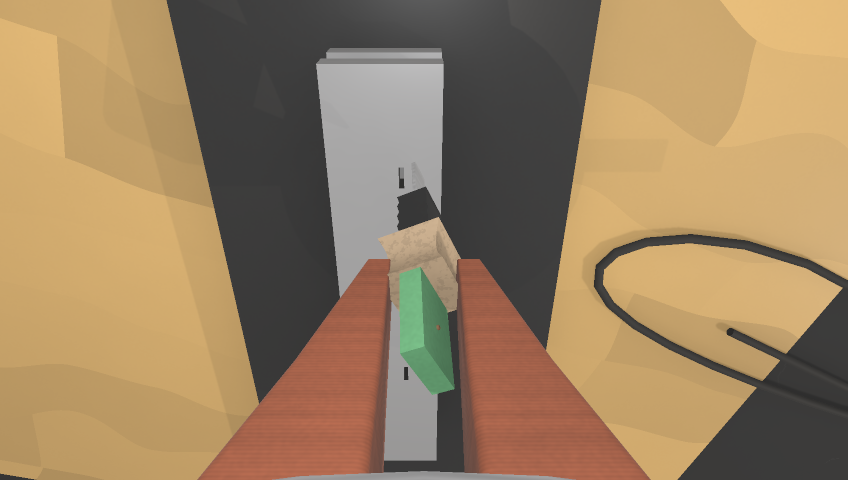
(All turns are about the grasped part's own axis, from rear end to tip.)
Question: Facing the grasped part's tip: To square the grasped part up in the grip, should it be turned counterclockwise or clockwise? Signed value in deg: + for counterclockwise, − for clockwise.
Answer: 23
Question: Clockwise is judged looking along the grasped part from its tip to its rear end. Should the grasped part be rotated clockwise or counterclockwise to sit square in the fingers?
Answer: Counterclockwise
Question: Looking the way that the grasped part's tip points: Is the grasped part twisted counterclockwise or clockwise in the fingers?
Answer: Counterclockwise
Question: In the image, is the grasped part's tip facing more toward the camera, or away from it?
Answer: Away
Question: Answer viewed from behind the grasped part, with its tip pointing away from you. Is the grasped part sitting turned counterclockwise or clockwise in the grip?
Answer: Counterclockwise
